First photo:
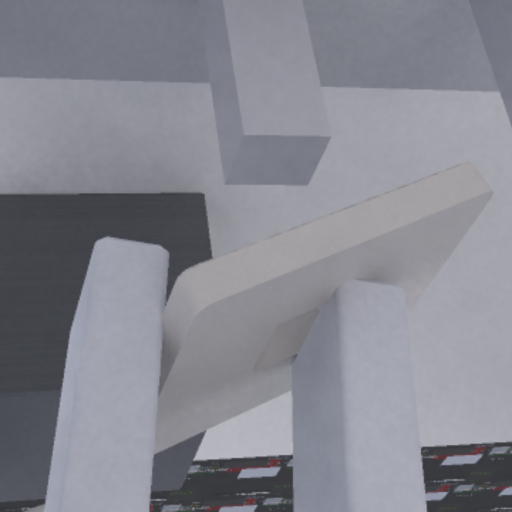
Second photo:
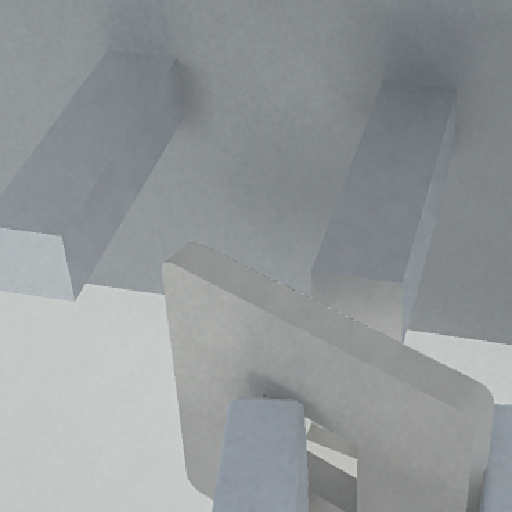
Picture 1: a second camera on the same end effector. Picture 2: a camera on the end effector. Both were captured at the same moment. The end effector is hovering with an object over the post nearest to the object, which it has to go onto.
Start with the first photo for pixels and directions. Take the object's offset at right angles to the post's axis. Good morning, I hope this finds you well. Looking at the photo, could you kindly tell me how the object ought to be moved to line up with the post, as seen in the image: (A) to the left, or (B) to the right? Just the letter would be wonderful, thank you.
B

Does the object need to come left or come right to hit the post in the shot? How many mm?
Right, 1.4 mm

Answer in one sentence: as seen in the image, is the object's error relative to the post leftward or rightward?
Its error is leftward.

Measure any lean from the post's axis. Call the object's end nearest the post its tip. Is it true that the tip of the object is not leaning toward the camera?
No

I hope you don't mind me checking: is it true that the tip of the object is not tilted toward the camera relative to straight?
No

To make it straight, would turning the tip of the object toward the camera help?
No

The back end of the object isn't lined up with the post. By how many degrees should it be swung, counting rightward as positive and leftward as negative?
-21°

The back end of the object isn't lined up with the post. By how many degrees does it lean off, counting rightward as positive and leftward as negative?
+21°
